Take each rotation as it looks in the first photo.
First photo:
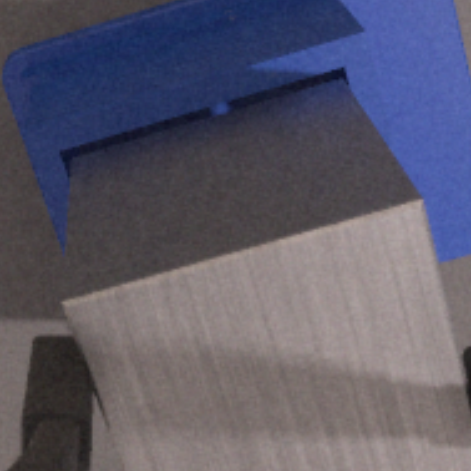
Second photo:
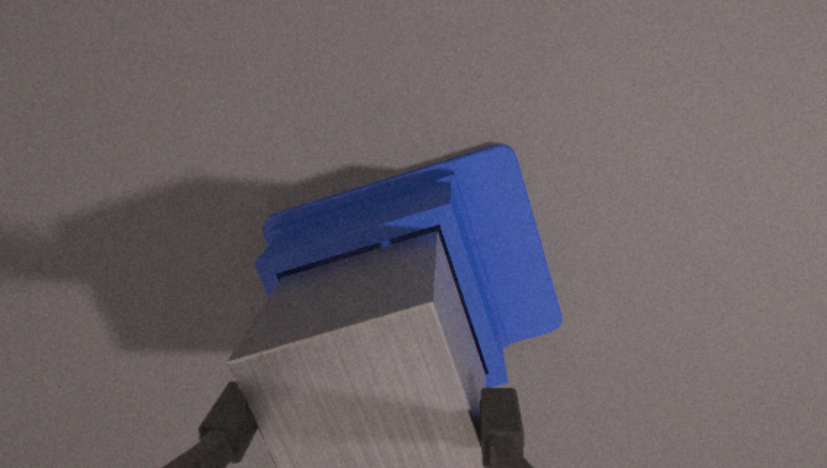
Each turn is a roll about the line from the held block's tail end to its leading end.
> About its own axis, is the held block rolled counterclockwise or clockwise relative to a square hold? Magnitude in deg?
Counterclockwise, 19°
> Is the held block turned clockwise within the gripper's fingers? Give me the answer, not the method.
No
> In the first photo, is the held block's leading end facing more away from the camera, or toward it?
Away
